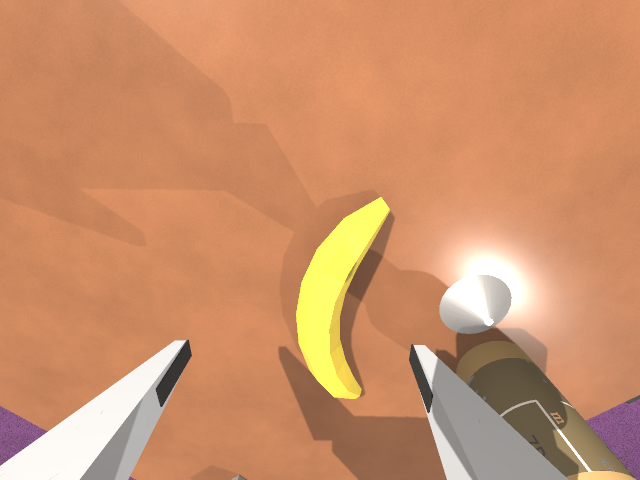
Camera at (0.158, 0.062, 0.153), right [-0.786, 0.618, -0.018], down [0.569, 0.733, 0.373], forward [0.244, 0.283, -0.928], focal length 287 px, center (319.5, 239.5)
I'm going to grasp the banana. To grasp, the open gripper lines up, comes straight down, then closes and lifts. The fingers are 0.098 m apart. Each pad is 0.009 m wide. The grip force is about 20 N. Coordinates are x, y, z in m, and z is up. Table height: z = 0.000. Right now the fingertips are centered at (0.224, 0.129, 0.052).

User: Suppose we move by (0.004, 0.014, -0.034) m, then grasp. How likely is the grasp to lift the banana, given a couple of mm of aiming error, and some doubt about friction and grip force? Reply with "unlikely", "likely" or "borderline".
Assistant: borderline
